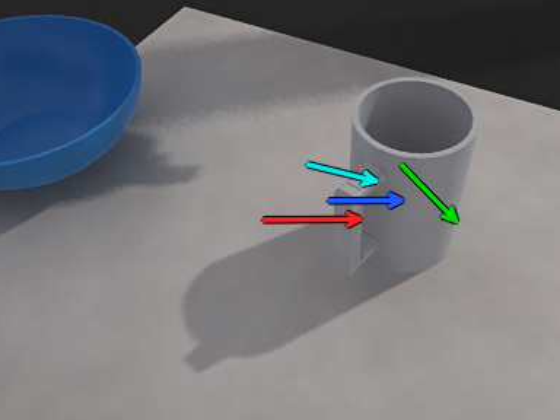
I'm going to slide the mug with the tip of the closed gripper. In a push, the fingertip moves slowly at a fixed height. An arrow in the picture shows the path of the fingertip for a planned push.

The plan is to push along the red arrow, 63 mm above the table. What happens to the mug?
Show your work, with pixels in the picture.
The push goes from (264, 220) to (359, 219).
In the picture, it goes mostly right.
The center of mass is at (400, 191). Projected to the push's height, it's at (403, 165).
The push's line passes below the center of mass.
Pushing right, below the center of mass, turns it counterclockwise.
Answer: It slides, and turns counterclockwise by about 20° (seen from above).
